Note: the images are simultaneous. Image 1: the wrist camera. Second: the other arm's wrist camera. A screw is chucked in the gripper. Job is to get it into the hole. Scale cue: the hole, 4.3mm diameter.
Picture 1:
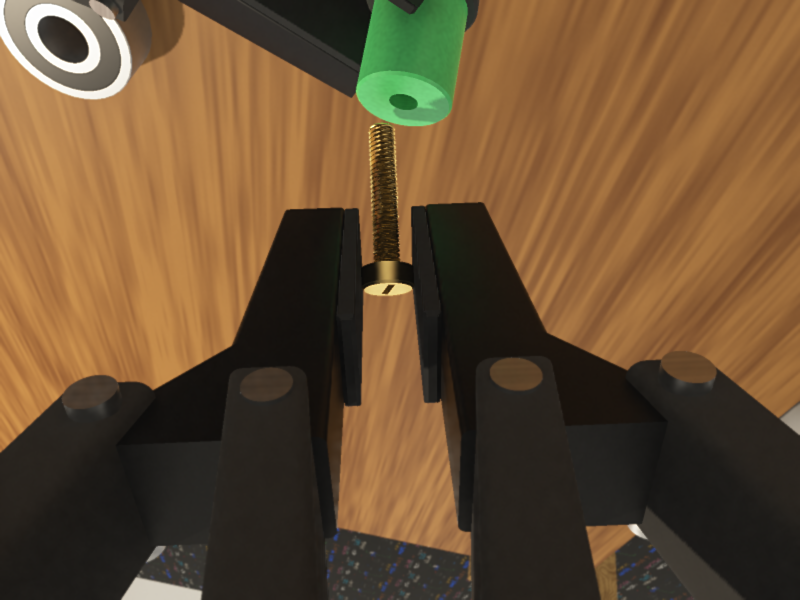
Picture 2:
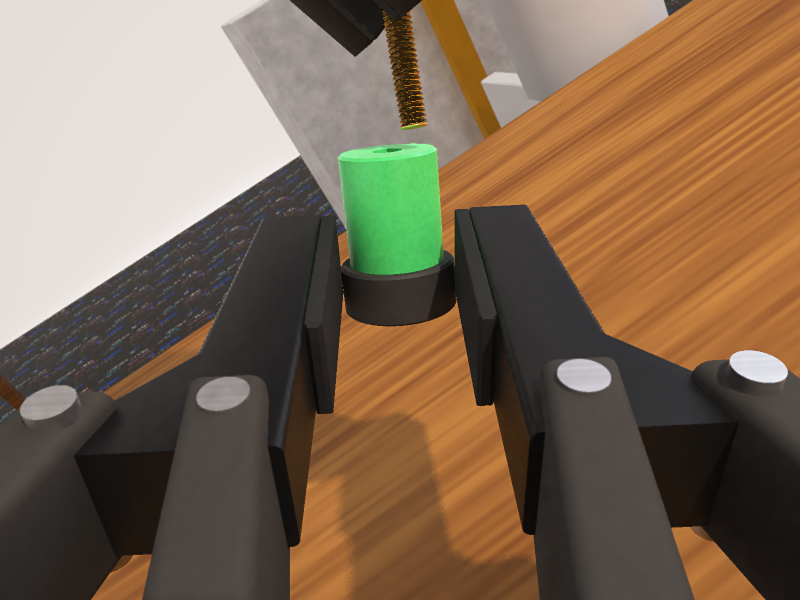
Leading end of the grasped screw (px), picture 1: [381, 128]
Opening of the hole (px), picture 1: [403, 102]
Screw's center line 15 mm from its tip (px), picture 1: [385, 222]
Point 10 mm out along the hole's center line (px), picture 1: [392, 163]
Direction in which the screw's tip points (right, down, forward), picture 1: [-0.04, -0.97, 0.24]
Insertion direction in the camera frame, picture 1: [0.17, -0.96, 0.25]
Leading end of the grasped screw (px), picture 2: [414, 127]
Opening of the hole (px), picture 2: [387, 150]
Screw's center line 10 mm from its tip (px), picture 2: [402, 54]
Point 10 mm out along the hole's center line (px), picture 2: [380, 77]
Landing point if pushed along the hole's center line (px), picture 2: [415, 149]
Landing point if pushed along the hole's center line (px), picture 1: [385, 111]

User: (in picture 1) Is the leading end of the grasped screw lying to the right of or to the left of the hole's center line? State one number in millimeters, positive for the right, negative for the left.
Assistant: -2

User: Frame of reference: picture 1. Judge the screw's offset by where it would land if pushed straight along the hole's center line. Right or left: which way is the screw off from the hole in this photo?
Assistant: It's off to the left.

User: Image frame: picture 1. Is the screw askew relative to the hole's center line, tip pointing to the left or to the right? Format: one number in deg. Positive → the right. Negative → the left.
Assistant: -11.9

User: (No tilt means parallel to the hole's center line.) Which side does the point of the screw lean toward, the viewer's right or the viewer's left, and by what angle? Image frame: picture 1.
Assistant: The viewer's left, 11.9°

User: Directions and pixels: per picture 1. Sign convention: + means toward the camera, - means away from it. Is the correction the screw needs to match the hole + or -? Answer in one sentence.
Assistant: The correction is +.

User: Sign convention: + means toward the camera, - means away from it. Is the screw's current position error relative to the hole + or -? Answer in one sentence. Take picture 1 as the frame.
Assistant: The error is -.

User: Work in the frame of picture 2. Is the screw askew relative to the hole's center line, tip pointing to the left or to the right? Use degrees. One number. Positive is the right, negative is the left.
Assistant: 4.3

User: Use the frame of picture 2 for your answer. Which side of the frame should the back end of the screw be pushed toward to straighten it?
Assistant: Right
